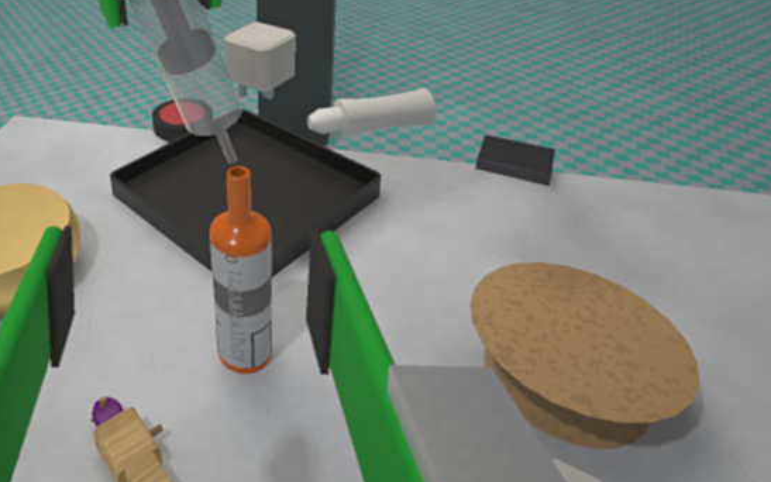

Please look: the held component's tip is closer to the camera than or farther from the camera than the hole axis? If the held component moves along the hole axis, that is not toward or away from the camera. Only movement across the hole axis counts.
Farther
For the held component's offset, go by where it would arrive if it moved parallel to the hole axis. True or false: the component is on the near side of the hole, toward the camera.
False
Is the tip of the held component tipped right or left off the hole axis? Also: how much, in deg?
Right, 16.4°
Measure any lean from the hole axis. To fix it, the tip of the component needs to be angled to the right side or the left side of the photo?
It needs to be angled to the left side.
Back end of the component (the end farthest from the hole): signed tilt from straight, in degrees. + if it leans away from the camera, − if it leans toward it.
-6.1°
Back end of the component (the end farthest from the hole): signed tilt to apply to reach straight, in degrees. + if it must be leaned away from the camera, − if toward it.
6.1°
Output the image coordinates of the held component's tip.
x=232, y=160
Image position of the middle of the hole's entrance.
x=238, y=172
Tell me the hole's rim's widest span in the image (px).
15 px
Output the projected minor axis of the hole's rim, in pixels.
9 px
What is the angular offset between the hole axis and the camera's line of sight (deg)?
54.8°
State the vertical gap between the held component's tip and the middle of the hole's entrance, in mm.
0.7 mm
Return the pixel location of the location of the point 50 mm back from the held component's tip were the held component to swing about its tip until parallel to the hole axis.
x=228, y=45
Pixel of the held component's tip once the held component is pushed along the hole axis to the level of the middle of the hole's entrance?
x=232, y=161
